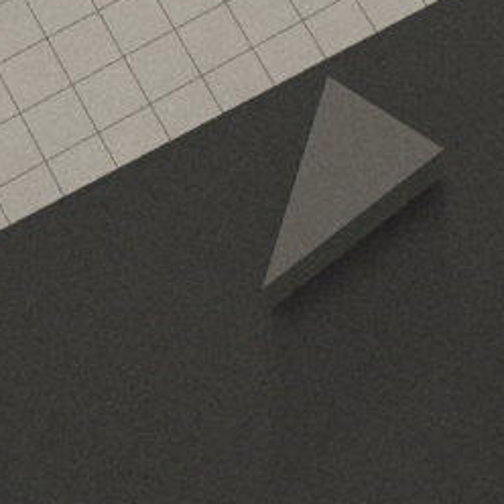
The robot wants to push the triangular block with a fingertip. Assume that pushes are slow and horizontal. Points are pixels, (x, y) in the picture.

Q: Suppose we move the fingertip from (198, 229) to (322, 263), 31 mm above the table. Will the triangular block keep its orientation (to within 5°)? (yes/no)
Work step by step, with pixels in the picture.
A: In the picture, it goes mostly right.
The center of mass is at (347, 182). Projected to the push's height, it's at (345, 173).
The push's line passes below the center of mass.
Pushing right, below the center of mass, turns it counterclockwise.
Answer: no
